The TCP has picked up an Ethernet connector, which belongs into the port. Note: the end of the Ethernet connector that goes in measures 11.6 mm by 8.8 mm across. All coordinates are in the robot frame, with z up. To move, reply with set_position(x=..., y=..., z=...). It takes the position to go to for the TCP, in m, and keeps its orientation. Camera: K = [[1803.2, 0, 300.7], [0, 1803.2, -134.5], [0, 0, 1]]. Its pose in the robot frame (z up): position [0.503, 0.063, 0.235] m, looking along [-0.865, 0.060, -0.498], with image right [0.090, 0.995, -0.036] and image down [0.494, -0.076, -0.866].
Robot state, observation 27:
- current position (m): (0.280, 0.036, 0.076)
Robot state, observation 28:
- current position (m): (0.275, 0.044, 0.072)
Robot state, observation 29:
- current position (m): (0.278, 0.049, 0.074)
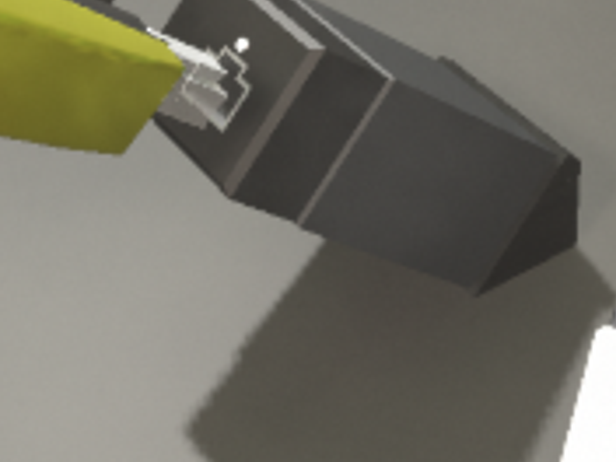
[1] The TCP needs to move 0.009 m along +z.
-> set_position(x=0.278, y=0.049, z=0.083)
